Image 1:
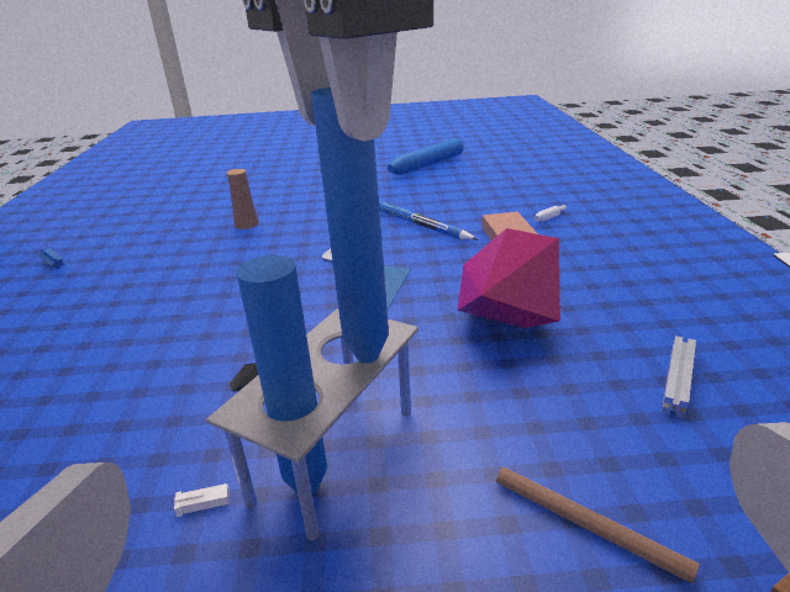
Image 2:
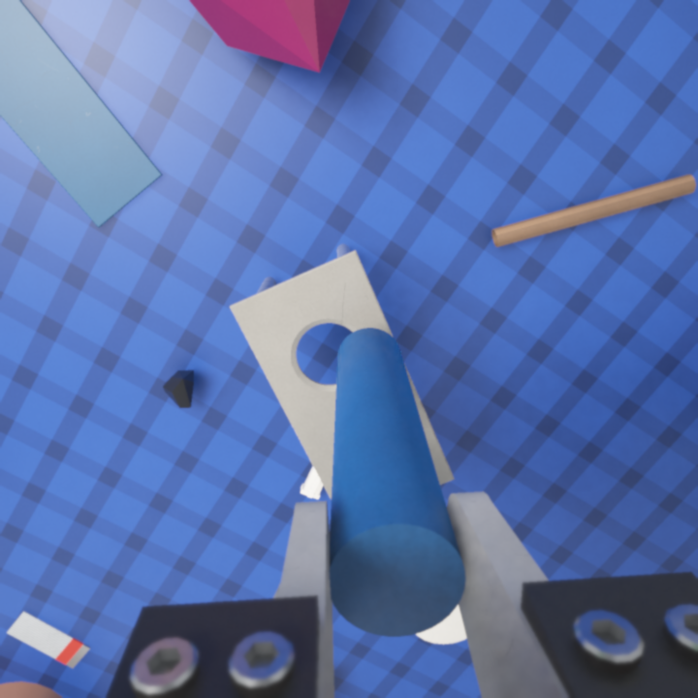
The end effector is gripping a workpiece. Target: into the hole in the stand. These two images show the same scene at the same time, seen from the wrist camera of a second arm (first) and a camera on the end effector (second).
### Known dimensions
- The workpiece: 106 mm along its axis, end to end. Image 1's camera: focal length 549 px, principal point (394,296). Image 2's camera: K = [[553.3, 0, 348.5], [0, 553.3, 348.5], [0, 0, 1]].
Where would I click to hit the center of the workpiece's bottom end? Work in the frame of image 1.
(367,356)

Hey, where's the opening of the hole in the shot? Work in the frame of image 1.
(345,347)

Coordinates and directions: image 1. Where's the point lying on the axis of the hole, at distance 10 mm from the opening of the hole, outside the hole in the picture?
(343,327)

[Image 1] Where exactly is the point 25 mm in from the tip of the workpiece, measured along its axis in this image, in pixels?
(362,305)

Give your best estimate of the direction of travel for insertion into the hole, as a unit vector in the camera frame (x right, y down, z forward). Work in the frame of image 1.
[0.05, 0.86, 0.51]

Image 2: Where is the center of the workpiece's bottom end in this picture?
(368,346)

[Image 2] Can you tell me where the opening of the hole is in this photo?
(329,355)

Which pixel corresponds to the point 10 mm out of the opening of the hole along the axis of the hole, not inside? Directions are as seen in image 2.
(329,366)

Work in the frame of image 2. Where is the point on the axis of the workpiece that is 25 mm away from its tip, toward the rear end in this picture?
(371,374)

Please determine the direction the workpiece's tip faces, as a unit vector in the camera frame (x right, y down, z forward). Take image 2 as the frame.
[-0.01, -0.31, 0.95]

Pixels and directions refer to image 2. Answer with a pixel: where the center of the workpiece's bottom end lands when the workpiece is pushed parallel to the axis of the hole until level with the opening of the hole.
(367,346)

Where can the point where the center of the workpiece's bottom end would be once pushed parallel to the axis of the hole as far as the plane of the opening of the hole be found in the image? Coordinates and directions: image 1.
(367,357)

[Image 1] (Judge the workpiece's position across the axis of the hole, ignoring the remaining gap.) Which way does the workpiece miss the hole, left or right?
right

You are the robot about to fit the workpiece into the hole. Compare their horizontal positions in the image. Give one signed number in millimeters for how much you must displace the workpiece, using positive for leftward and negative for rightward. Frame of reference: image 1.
+9 mm

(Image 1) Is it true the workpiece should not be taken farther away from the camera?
No

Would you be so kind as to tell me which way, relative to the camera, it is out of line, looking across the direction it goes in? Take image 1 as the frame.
Toward the camera

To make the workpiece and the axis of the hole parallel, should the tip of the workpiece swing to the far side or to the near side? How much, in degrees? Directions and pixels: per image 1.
1.3° to the far side

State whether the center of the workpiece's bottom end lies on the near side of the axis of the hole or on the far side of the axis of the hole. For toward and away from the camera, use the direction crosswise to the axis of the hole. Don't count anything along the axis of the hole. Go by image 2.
Near side

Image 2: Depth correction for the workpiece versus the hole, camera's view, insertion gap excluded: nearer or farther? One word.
farther
